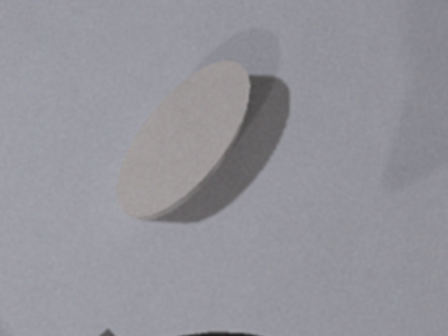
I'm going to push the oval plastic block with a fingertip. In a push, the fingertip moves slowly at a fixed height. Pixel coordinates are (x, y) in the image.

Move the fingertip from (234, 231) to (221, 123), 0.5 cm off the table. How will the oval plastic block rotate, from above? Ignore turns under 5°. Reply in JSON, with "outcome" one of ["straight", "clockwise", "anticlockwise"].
{"outcome": "anticlockwise"}
